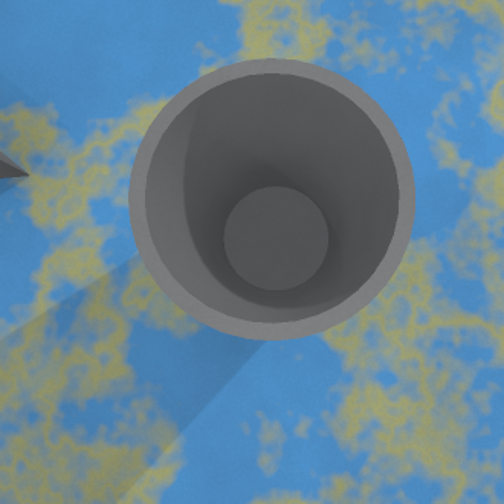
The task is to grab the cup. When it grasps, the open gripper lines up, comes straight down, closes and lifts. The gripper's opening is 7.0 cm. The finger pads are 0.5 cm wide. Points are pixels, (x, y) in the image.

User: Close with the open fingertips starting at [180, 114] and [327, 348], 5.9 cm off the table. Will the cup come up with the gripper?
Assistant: Yes
